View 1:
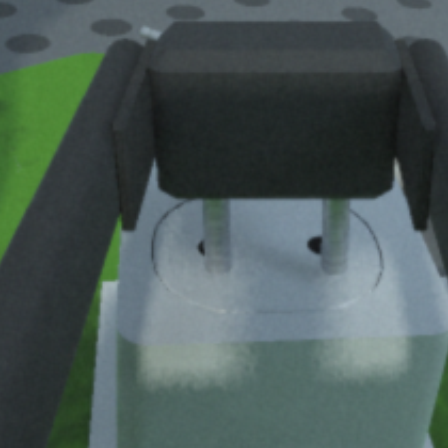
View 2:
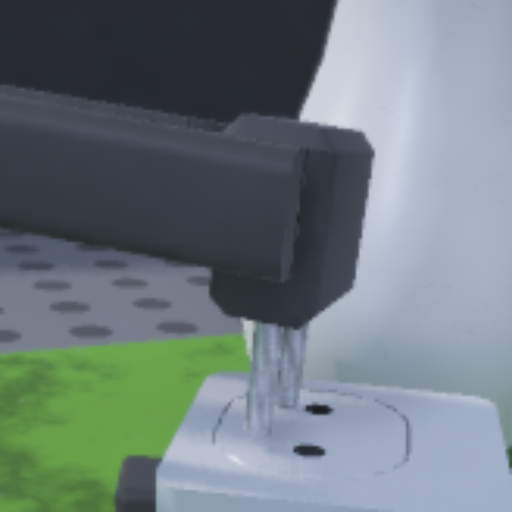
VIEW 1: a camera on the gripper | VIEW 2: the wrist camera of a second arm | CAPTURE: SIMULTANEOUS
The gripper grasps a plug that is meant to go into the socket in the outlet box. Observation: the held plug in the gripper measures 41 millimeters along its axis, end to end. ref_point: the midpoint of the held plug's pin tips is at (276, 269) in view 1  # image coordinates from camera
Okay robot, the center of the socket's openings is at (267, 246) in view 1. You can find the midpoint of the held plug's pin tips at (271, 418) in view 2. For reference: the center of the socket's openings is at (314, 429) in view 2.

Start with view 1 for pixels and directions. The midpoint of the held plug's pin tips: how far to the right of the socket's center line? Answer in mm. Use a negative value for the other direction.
1.9

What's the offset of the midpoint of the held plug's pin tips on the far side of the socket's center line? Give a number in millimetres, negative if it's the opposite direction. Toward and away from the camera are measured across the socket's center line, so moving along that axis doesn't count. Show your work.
View 1: tip at (276, 269), socket at (267, 246)
View 2: tip at (271, 418), socket at (314, 429)
Let g be the gap along the axis, d the offset away from view 1's camera, and s the offset to the right in view 1
s ≈ 1.9 mm
In view 1 it looks -3.4 mm out along the axis: 0.77 g + 0.63 d - 0.01 s = -3.4
In view 2 it looks -7.1 mm across the axis (right is positive): 0.97 d - 0.24 s = -7.1
Solving: g = 1.2 mm, d = -6.8 mm
Answer: -6.8

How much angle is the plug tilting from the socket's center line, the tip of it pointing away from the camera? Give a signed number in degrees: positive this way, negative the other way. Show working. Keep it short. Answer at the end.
If it were straight, the plug would be seen about 49° from end-on
It's seen about 52° from end-on
Its rear end leans 52 - 49 = 3° further from the camera, so its tip points nearer to the camera
Answer: -3

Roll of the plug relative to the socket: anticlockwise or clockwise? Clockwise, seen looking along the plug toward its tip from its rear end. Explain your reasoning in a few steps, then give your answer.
Across its tip, its midline runs from (205, 269) to (347, 269)
Matched to the socket, that would run from (205, 275) to (345, 262)
So it's rolled about 8° clockwise
Answer: clockwise
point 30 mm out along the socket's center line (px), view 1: (283, 94)
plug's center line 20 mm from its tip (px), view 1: (276, 164)
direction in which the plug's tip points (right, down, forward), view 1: [0.00, 0.91, 0.42]
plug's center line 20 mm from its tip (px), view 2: (287, 287)
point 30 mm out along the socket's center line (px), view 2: (330, 227)
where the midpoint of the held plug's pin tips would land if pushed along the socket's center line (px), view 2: (271, 425)
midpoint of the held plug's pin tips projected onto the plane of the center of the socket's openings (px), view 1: (275, 274)

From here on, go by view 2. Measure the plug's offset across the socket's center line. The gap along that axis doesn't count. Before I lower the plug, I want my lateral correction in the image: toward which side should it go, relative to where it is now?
The right.
